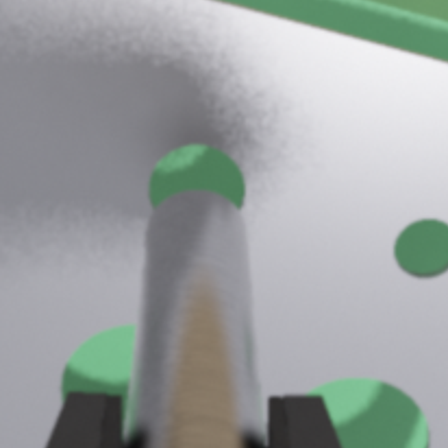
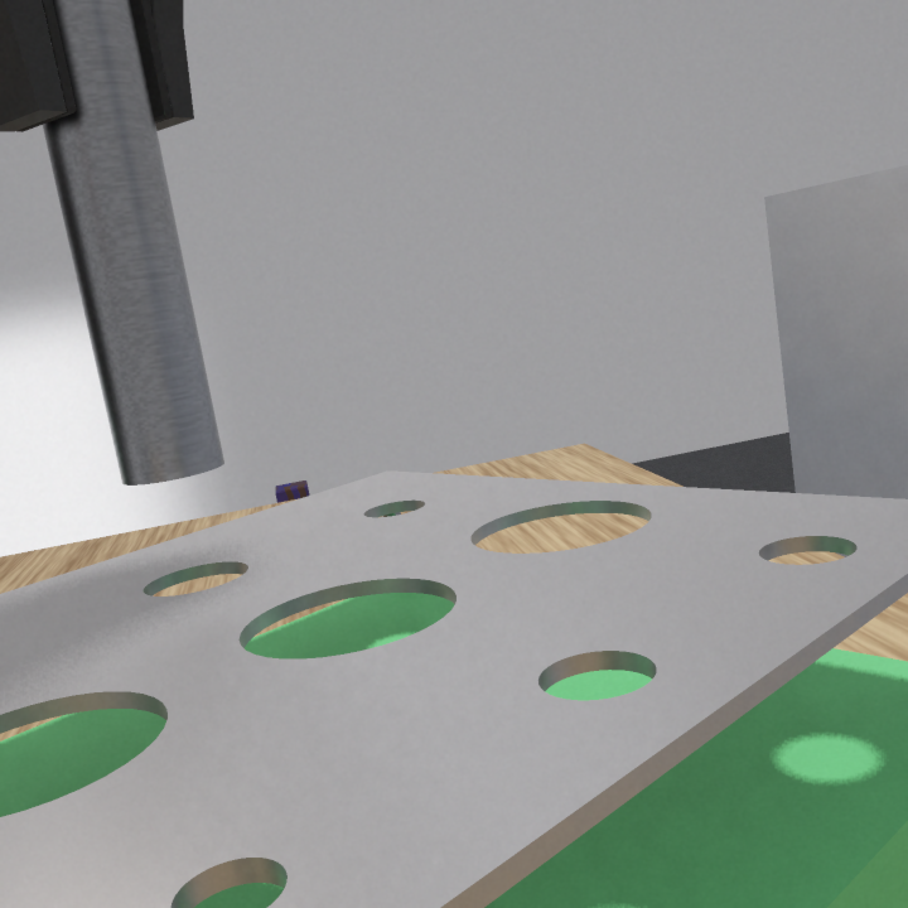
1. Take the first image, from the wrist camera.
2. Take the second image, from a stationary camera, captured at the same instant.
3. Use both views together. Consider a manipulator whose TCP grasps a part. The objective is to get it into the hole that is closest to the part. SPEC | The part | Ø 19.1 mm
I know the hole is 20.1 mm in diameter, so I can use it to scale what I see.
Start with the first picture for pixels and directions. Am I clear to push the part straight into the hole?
Yes. It's lined up and straight, so push it straight in.
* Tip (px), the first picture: (196, 236)
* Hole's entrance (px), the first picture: (197, 190)
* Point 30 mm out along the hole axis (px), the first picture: (196, 258)
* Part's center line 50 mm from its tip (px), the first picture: (194, 388)
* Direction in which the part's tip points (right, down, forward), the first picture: [-0.01, -0.34, 0.94]
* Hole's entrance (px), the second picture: (196, 578)
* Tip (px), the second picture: (174, 472)
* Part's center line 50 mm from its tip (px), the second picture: (116, 204)
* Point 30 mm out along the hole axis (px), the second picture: (163, 426)
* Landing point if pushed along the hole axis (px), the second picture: (196, 578)
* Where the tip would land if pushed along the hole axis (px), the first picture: (197, 190)
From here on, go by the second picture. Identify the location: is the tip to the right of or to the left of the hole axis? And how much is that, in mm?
0 mm
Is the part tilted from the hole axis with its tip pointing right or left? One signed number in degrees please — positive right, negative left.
-0.1
